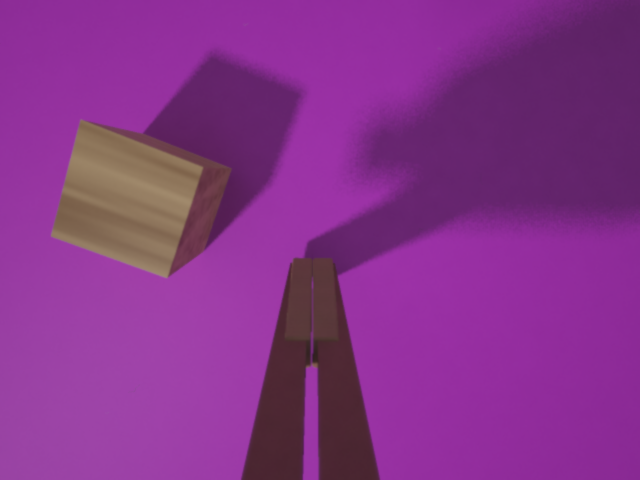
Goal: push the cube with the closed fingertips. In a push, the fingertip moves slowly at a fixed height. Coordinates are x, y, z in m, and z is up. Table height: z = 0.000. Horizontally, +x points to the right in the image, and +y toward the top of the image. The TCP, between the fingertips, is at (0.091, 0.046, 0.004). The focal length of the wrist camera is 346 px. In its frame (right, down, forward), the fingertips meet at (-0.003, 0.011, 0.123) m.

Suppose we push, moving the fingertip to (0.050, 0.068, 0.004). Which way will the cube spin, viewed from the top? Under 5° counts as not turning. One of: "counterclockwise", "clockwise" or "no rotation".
no rotation
